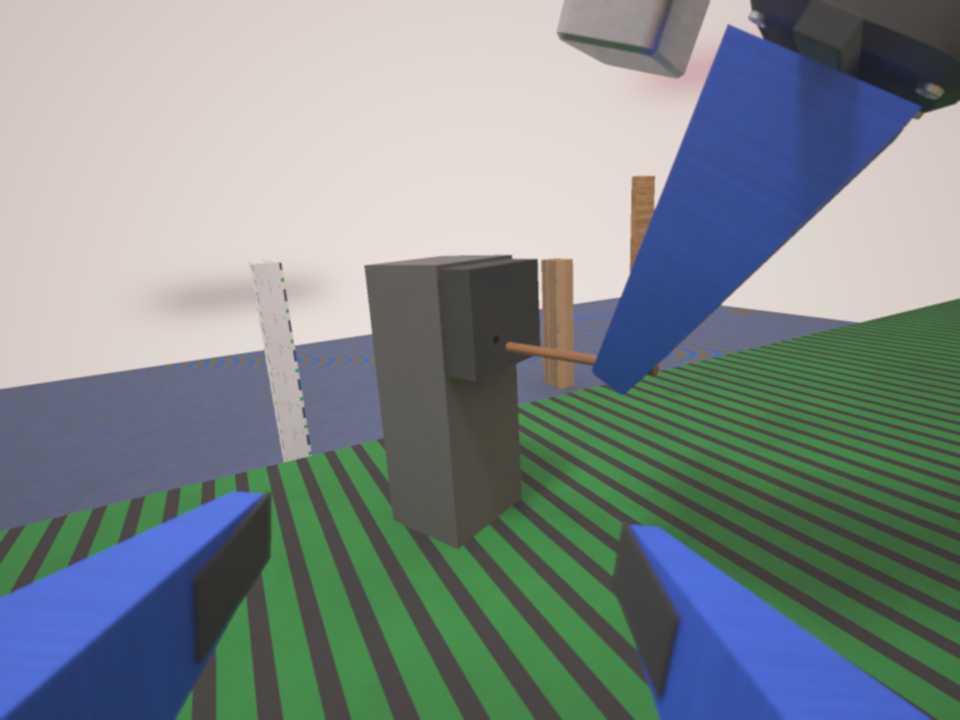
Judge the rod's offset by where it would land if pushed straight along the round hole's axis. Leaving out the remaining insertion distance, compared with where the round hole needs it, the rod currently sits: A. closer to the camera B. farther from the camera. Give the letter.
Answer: A
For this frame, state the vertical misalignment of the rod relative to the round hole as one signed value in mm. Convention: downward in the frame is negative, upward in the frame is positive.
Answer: -2 mm
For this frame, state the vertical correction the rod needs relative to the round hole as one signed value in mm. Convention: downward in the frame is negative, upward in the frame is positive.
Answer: +2 mm
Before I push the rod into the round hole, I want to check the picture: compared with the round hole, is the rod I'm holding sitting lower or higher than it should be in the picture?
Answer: lower
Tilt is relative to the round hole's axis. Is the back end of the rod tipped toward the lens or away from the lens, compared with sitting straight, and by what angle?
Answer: Toward the lens, 8°
